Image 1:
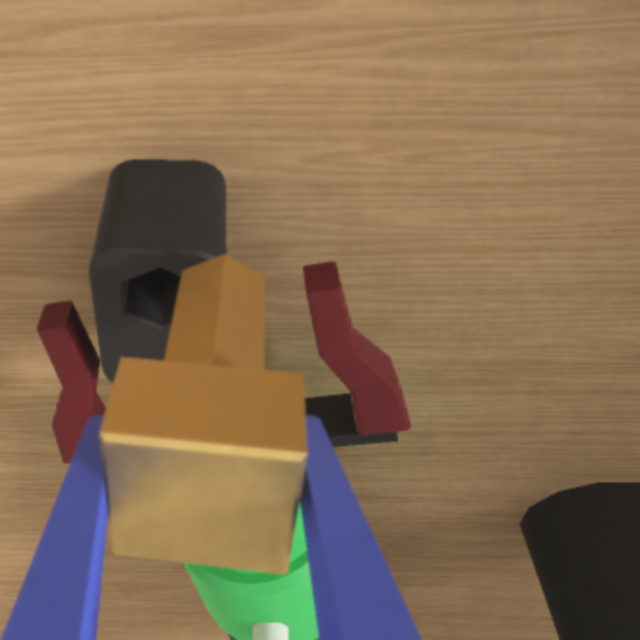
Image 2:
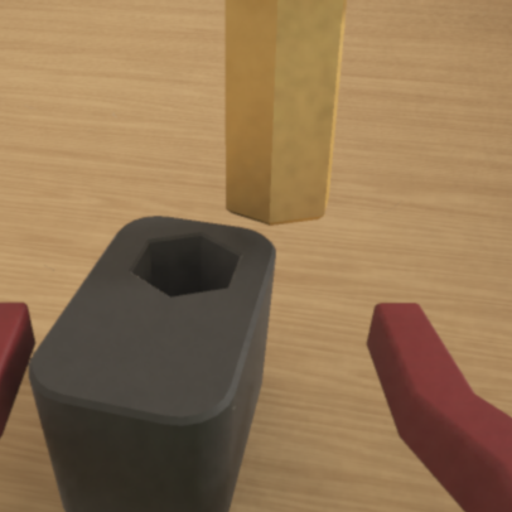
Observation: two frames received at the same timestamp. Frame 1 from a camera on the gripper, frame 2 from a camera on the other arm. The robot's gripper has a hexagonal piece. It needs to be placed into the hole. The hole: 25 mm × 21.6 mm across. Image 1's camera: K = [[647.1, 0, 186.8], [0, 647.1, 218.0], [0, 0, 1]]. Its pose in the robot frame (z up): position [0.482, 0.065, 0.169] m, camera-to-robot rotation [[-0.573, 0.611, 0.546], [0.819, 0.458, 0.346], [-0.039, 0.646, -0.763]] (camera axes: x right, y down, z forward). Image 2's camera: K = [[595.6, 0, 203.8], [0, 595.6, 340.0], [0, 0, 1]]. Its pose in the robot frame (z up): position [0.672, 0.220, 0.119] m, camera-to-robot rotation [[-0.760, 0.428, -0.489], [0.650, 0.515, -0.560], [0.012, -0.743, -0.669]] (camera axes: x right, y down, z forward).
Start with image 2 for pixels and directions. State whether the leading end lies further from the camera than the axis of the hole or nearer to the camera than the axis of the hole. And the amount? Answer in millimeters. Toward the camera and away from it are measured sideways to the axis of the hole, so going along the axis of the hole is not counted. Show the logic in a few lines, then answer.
Image 2: leading end at (278,207), hole at (187,262)
Image 1: leading end at (223,289), hole at (160,299)
Let g be the gap along the axis, d the offset away from image 2's camera, and s the offset to the right in image 2
s ≈ 19.7 mm
In image 2 it looks 12.0 mm out along the axis: 0.82 g + 0.56 d - 0.05 s = 12.0
In image 1 it looks -4.0 mm out along the axis: 0.74 g - 0.65 d - 0.19 s = -4.0
Solving: g = 8.8 mm, d = 10.4 mm
=> 10.4 mm further
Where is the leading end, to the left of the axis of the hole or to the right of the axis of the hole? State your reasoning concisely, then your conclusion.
Leading end at (278,207), hole at (187,262)
Gap along the axis ≈ 8.7 mm
Pushed straight in, it lands at (274,240)
Its miss has a component of 86.3 px to the right
Scale that way ≈ 4.38 px/mm
Offset = 86.3 / 4.38 = 19.7 mm
=> right
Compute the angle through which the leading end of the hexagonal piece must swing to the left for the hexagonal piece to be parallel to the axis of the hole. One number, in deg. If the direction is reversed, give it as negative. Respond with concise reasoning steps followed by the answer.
Leading end at (278,207)
30 mm back along its center line: (284,61)
If it were straight, that would be at (293,67)
The difference has a component of 7.0 px to the left
At about 5.17 px/mm, that's 7.0 / 5.17 = 1.4 mm
Its tail end leans asin(1.4 / 30) = 3° that way, so its leading end points to the right
=> 3
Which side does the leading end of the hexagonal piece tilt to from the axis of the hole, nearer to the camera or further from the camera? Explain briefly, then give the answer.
If it were straight, the hexagonal piece would be seen about 61° from end-on
It's seen about 70° from end-on
Its tail end leans 70 - 61 = 9° further from the camera, so its leading end points nearer to the camera
=> nearer
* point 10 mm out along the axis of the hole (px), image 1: (158,326)
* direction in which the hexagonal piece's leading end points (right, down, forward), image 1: [0.11, -0.52, 0.85]
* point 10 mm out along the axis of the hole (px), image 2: (186,223)
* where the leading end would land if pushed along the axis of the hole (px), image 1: (223,266)
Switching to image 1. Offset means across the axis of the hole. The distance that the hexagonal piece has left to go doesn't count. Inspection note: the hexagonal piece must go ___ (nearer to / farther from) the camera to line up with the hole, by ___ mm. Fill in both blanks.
Farther from, 14.4 mm
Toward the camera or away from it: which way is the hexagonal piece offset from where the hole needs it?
Toward
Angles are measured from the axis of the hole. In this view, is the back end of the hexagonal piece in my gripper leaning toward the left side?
Yes
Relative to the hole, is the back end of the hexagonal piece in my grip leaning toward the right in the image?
No
